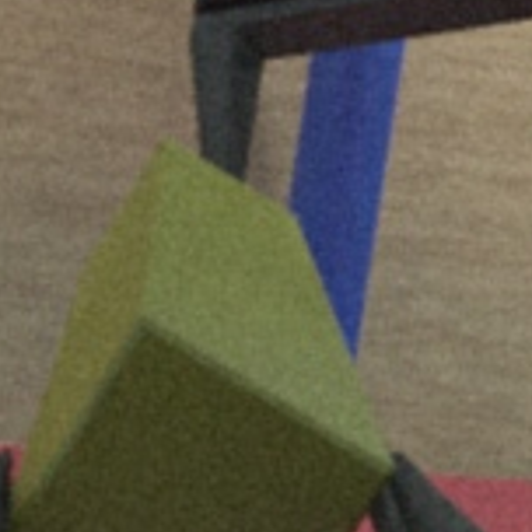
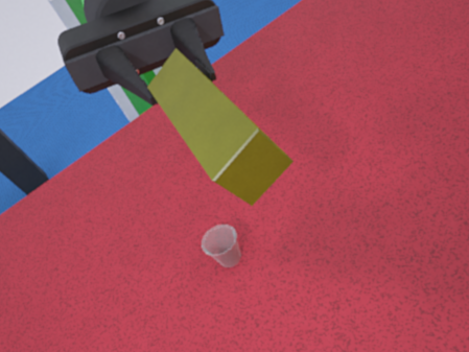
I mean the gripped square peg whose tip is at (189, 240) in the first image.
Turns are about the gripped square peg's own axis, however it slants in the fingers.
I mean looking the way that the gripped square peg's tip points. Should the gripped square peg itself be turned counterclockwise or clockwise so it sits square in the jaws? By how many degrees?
counterclockwise, 31°

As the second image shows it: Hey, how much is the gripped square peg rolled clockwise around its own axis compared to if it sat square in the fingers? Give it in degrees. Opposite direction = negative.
-31

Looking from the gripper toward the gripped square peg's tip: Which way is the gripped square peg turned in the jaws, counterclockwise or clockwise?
clockwise
